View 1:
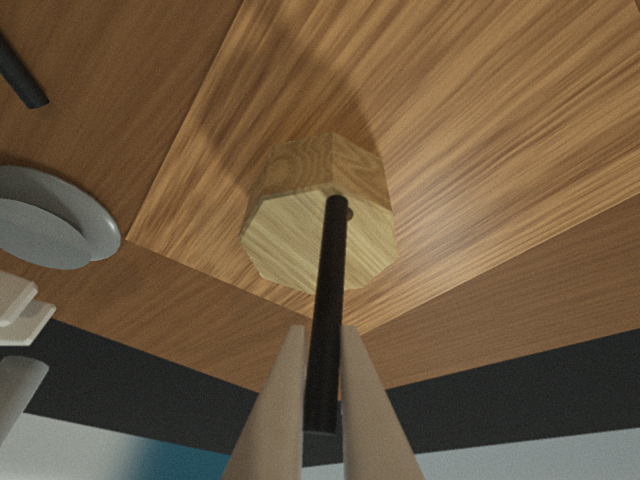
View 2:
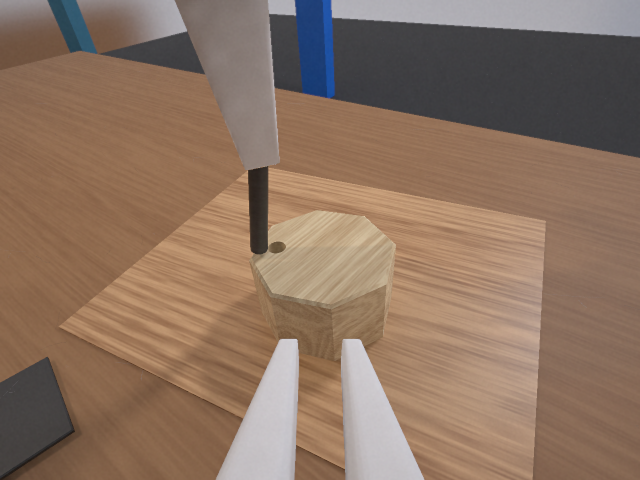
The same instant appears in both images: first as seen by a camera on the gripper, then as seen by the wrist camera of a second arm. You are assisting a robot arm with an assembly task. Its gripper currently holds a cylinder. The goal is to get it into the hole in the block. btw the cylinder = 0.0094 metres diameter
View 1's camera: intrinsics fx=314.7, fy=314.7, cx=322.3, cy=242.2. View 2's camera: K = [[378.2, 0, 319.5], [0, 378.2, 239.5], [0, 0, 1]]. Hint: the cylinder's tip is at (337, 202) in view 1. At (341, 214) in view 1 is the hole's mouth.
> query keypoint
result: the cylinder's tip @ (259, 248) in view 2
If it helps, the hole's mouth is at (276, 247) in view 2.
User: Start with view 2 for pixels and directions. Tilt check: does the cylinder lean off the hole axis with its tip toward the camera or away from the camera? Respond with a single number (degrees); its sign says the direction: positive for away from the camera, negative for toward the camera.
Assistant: +4
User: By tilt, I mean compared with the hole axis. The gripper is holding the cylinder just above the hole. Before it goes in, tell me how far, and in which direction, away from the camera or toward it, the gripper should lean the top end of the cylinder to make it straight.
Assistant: 4 degrees, away from the camera
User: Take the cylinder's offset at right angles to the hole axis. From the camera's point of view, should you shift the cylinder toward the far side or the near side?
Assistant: The far side
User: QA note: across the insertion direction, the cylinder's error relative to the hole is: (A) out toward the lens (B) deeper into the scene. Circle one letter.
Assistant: A
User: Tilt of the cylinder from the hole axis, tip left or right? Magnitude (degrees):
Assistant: 8° left
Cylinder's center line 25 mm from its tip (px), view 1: (332, 254)
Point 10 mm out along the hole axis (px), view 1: (342, 230)
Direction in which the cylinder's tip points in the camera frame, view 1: [0.09, -0.82, 0.57]
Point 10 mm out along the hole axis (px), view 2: (274, 233)
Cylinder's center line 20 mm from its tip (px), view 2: (258, 219)
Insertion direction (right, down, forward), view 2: [0.06, 0.77, 0.63]
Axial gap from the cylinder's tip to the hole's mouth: 3.6 mm
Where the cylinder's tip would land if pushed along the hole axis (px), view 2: (260, 253)
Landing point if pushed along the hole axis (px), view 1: (337, 197)
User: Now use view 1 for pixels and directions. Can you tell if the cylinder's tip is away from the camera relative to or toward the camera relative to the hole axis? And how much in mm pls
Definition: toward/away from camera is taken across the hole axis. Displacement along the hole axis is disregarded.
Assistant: 9.7 mm toward
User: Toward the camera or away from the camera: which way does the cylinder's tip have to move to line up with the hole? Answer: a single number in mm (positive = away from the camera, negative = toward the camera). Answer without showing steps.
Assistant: +9.7
